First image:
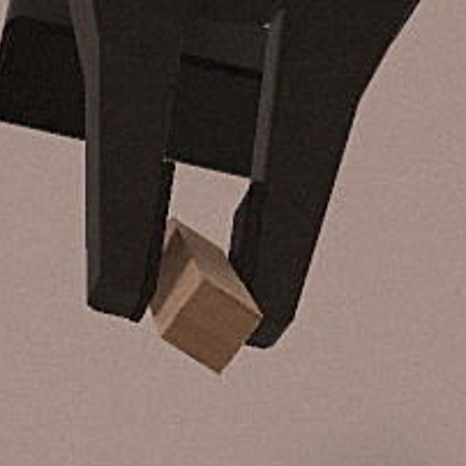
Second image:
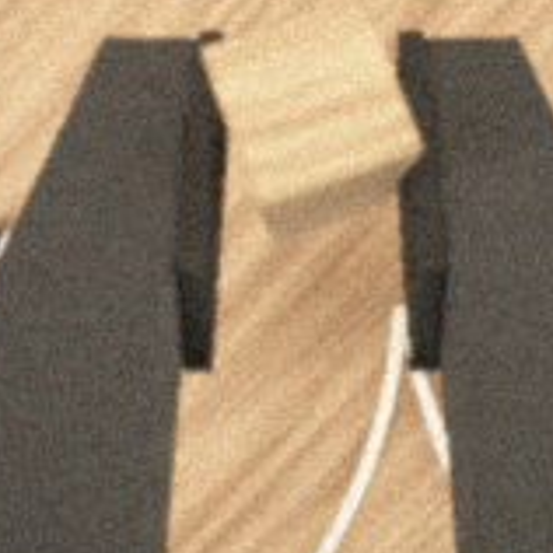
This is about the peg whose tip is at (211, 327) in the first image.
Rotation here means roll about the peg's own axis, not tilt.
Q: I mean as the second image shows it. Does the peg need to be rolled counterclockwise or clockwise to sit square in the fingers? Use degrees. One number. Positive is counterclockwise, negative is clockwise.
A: -20
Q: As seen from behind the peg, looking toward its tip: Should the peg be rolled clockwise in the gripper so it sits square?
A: yes
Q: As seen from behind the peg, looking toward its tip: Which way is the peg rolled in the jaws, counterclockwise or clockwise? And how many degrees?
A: 20° counterclockwise
